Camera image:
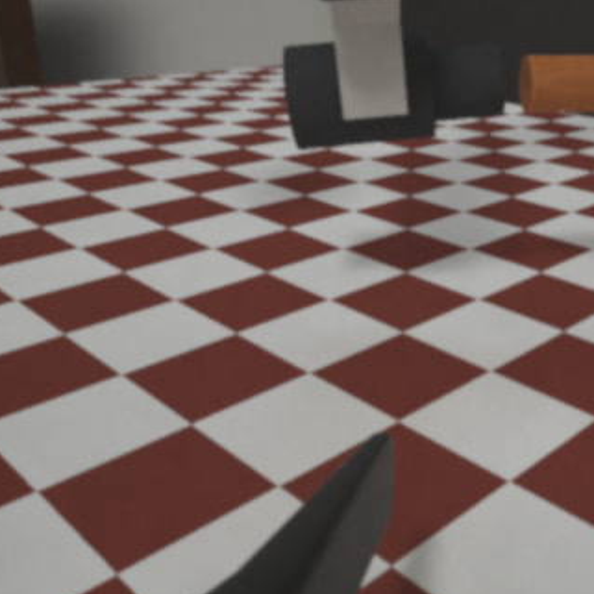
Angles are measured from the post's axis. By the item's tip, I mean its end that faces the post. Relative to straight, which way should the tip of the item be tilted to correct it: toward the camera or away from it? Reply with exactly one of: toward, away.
away

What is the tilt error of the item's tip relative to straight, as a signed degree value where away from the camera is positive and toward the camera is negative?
-5°

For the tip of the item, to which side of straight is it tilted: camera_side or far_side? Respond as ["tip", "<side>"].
["tip", "camera_side"]

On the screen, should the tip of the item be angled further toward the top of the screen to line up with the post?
No

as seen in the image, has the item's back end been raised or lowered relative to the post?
it's been lowered.

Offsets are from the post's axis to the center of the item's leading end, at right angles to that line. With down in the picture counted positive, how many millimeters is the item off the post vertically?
-1.4 mm
